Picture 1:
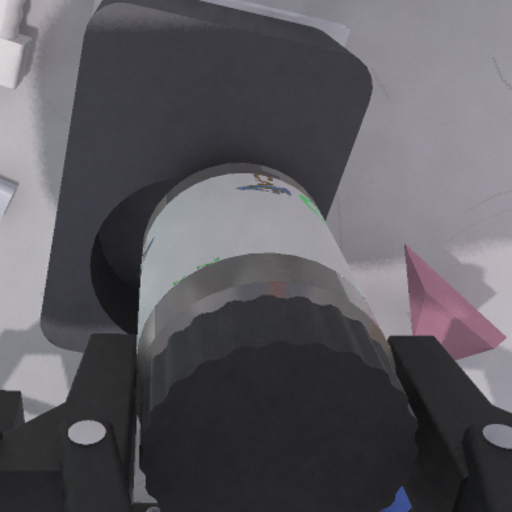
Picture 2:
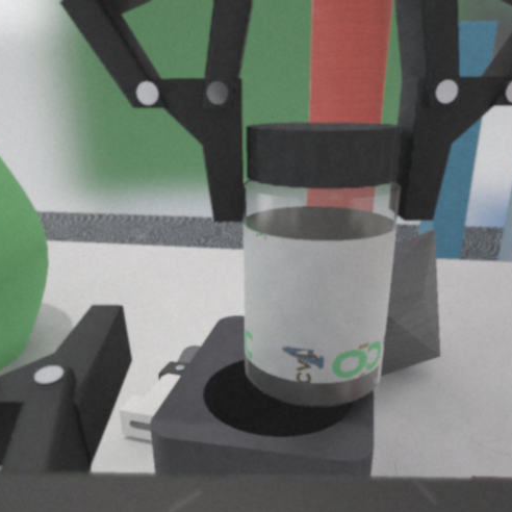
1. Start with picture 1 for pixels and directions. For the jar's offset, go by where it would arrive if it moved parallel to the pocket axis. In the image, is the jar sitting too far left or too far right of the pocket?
Right
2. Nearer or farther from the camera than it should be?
nearer
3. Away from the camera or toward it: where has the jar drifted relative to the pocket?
Toward it
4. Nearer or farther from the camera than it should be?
nearer
